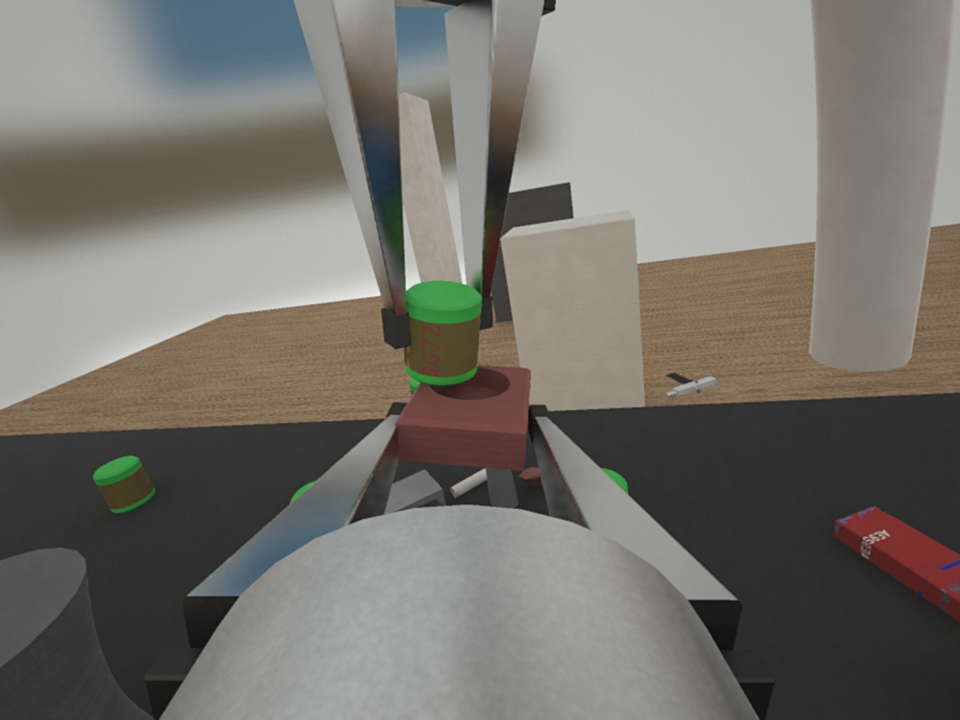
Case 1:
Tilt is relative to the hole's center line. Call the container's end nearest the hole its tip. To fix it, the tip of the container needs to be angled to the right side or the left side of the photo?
It needs to be angled to the right side.
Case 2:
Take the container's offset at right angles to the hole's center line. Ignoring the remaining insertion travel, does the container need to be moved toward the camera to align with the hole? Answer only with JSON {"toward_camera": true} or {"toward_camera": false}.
{"toward_camera": true}
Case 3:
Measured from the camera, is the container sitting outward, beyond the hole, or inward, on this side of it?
Outward
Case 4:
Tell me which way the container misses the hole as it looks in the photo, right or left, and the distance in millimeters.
Left, 12.5 millimeters
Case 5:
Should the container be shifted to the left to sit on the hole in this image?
No
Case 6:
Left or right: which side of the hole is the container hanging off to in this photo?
left
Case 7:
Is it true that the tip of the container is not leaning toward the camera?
Yes
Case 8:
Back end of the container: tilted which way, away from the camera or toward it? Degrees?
Toward the camera, 6°
